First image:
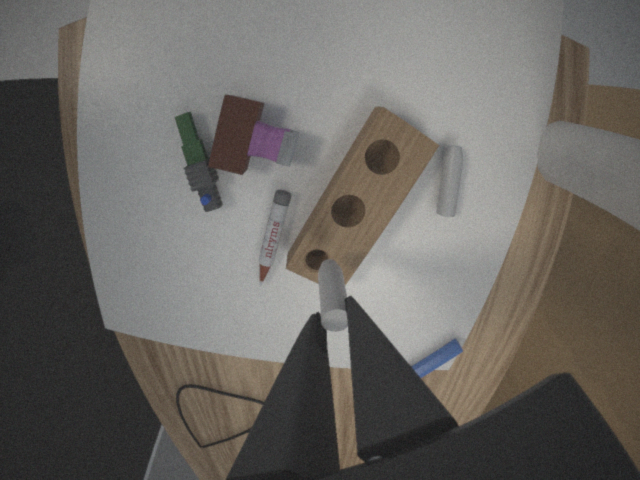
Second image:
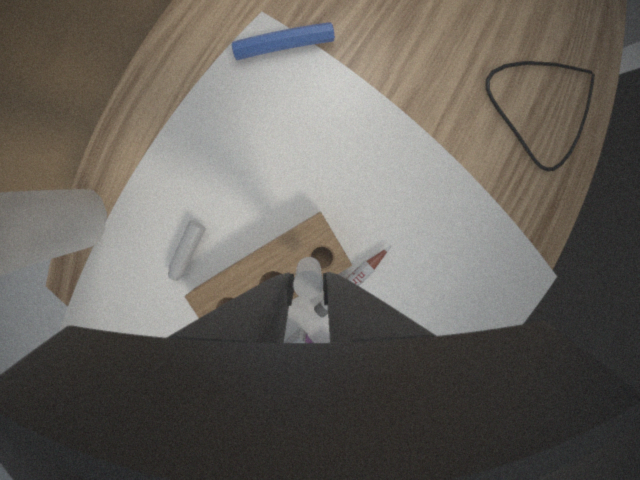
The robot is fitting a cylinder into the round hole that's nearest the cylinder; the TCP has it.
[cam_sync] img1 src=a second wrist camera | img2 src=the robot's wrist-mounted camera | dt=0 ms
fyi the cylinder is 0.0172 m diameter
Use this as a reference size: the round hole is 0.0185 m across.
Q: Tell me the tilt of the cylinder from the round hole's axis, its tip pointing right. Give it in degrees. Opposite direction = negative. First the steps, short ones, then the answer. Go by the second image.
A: Tip at (308, 265)
50 mm back along its center line: (308, 281)
If it were straight, that would be at (306, 284)
The difference has a component of 1.7 px right
At about 1.67 px/mm, that's 1.7 / 1.67 = 1.0 mm
Its rear end leans asin(1.0 / 50) = 1° that way, so its tip points left
Answer: -1
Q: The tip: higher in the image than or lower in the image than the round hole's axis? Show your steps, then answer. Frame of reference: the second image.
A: Tip at (308, 265), round hole at (321, 258)
Gap along the axis ≈ 20.7 mm
Pushed straight in, it lands at (309, 260)
Its miss has a component of 2.2 px down in the image
Scale that way ≈ 1.19 px/mm
Offset = 2.2 / 1.19 = 1.8 mm
Answer: lower
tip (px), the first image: (329, 266)
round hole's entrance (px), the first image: (317, 260)
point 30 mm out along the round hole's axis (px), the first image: (318, 281)
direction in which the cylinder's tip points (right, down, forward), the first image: [-0.03, -0.46, 0.89]
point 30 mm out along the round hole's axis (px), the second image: (322, 266)
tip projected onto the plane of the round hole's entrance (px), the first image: (327, 253)
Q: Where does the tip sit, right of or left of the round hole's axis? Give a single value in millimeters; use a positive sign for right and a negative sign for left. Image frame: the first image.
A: 8.7
